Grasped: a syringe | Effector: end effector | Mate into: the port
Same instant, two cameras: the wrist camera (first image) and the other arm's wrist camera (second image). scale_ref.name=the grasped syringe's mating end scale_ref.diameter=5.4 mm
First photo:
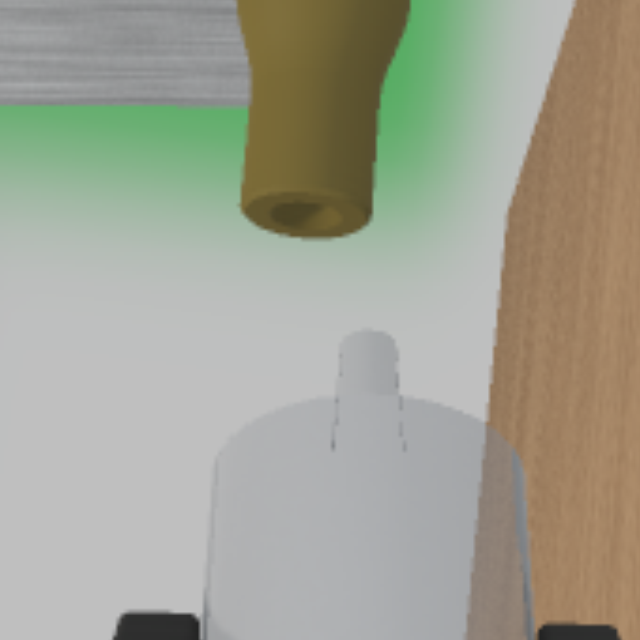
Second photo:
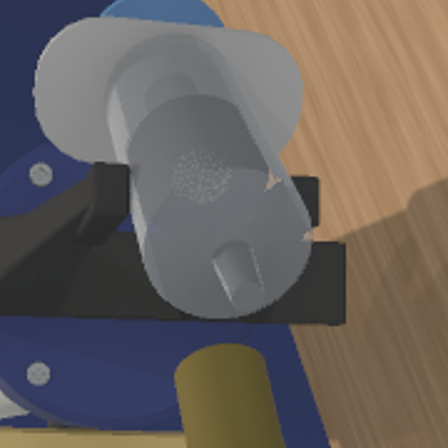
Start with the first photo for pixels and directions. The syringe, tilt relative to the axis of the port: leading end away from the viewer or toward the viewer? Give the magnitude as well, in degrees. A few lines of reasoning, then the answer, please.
If it were straight, the syringe would be seen about 73° from end-on
It's seen about 53° from end-on
Its back end leans 73 - 53 = 20° toward the viewer, so its leading end points away from the viewer
=> 20 degrees away
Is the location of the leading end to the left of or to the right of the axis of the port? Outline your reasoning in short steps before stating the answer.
Leading end at (368, 346), port at (305, 216)
Gap along the axis ≈ 10.7 mm
Pushed straight in, it lands at (377, 219)
Its miss has a component of 71.7 px to the right
Scale that way ≈ 12.47 px/mm
Offset = 71.7 / 12.47 = 5.7 mm
=> Right
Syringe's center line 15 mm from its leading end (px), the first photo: (367, 512)
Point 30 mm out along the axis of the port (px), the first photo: (274, 588)
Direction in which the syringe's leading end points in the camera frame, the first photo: [0.02, -0.80, 0.60]
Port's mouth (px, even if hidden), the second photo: (219, 368)
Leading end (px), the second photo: (248, 297)
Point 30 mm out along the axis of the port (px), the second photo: (180, 179)
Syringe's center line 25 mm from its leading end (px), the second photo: (211, 203)
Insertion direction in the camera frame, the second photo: [0.18, 0.83, -0.53]
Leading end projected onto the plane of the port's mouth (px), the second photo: (265, 369)
